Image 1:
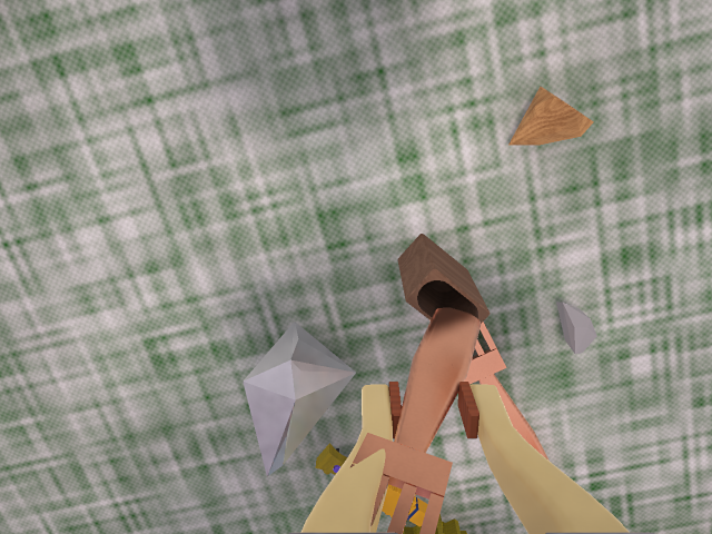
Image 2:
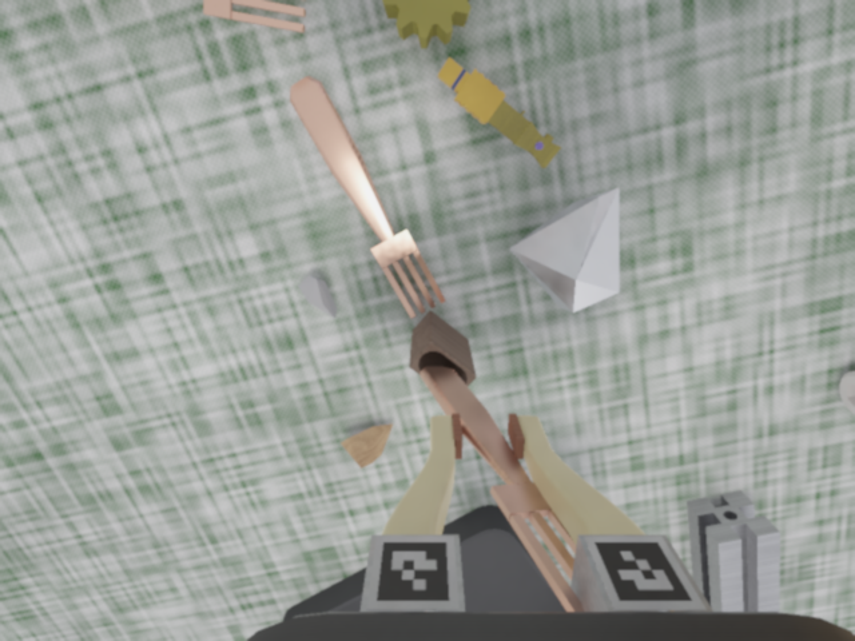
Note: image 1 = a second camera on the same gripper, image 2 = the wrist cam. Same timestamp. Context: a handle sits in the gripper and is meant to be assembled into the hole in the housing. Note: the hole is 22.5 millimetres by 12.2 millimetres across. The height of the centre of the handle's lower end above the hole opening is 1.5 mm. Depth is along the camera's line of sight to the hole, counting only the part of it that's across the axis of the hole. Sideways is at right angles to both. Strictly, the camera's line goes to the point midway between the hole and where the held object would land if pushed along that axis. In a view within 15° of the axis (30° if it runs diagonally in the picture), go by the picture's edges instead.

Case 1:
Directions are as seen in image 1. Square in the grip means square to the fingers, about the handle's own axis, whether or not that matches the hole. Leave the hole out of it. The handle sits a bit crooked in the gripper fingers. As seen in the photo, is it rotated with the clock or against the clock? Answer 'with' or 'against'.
with
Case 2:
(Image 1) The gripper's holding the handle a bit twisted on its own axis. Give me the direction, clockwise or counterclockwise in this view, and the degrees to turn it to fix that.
Counterclockwise, 10°
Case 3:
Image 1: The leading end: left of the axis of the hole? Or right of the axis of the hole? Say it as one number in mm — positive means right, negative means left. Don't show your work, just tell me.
2.5
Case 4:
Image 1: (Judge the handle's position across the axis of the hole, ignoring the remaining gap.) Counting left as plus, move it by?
2.5 mm
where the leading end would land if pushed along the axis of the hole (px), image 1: [458, 312]
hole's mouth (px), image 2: [442, 372]
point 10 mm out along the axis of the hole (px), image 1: [452, 320]
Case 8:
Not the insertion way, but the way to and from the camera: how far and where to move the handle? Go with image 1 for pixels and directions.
3.0 mm closer to the camera
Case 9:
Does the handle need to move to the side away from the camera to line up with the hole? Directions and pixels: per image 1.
No
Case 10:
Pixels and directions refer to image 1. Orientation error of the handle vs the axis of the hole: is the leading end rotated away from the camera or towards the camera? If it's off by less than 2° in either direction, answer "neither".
away
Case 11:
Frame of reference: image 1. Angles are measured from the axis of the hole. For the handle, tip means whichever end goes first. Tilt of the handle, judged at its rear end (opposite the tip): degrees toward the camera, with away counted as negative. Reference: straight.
7°
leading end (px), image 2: [434, 369]
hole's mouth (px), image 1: [448, 307]
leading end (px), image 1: [459, 314]
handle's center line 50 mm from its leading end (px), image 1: [428, 396]
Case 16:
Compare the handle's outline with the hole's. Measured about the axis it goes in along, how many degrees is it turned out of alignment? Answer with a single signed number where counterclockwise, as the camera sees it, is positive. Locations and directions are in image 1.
+30 degrees
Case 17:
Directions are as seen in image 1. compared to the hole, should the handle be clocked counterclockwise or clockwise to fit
clockwise
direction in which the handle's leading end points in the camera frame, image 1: [0.31, -0.32, 0.90]
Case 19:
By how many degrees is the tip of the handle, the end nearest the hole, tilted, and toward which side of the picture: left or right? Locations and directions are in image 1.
16° to the right
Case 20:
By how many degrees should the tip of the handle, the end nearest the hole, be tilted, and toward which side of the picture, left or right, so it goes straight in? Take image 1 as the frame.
16° to the left
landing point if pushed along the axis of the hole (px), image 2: [434, 367]
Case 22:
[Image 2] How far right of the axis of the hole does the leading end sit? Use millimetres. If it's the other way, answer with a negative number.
-3.4
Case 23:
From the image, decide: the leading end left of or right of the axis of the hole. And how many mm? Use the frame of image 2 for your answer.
left, 3.4 mm
